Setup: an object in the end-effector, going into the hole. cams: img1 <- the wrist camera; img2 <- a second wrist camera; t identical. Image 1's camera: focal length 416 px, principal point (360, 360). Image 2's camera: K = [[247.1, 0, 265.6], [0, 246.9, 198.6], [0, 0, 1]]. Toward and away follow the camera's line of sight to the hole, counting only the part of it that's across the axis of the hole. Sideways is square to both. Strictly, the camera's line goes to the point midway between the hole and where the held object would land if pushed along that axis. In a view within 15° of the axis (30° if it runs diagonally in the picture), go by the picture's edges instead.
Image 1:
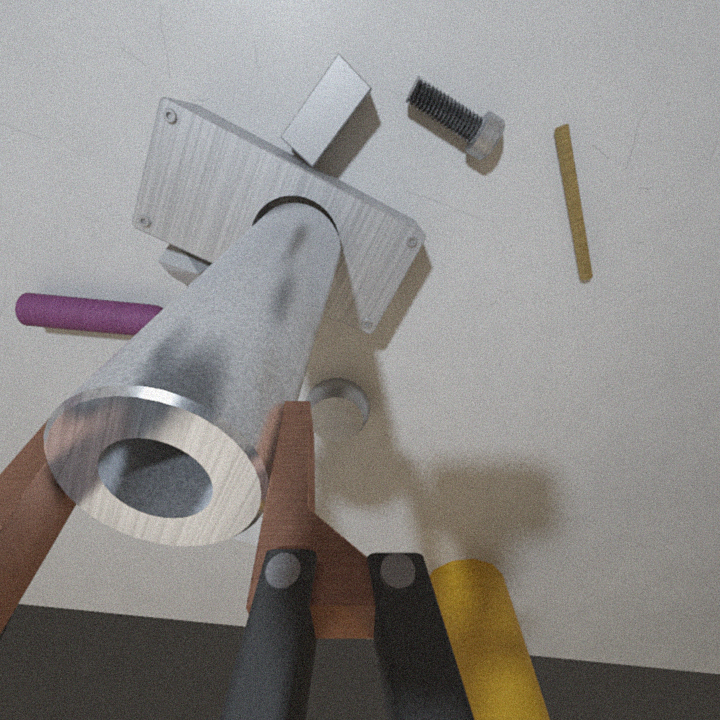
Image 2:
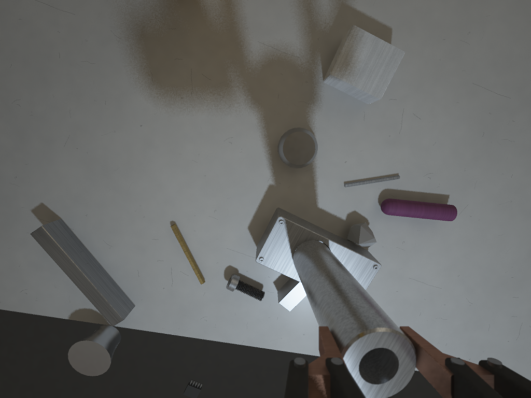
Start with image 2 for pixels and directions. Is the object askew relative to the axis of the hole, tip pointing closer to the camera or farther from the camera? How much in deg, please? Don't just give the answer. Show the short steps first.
Tip at (311, 258)
50 mm back along its center line: (326, 281)
If it were straight, that would be at (323, 286)
The difference has a component of 2.6 px closer to the camera
At about 1.1 px/mm, that's 2.6 / 1.1 = 2.4 mm
Its tail end leans asin(2.4 / 50) = 3° that way, so its tip points farther from the camera
Answer: Farther, 3°
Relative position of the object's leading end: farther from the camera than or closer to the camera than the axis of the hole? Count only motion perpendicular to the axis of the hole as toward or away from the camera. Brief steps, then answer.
Image 2: tip at (311, 258), hole at (312, 258)
Image 1: tip at (297, 248), hole at (295, 243)
Let g be the gap along the axis, d the offset away from image 2's camera, and s the offset to the right in image 2
s ≈ -0.7 mm
In image 2 it looks -0.3 mm out along the axis: 0.47 g + 0.88 d = -0.3
In image 1 it looks 1.2 mm out along the axis: 0.25 g - 0.5 d + 0.83 s = 1.2
Solving: g = 3.1 mm, d = -2.0 mm
Answer: Closer
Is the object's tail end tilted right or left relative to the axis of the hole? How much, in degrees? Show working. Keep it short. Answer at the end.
Tip at (311, 258)
50 mm back along its center line: (326, 281)
If it were straight, that would be at (323, 286)
The difference has a component of 4.7 px right
At about 1.23 px/mm, that's 4.7 / 1.23 = 3.8 mm
Its tail end leans asin(3.8 / 50) = 4° that way, so its tip points left
Answer: Right, 4°
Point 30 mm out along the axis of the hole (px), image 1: (284, 259)
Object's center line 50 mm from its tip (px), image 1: (271, 291)
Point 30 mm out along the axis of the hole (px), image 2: (318, 273)
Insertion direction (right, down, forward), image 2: [0.00, -0.21, 0.98]
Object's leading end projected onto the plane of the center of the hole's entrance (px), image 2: (311, 257)
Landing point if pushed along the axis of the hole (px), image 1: (298, 246)
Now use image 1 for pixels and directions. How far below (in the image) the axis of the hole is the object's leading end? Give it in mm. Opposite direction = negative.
+1.5
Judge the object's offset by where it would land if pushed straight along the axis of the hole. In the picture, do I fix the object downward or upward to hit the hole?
Fix it upward in the picture.
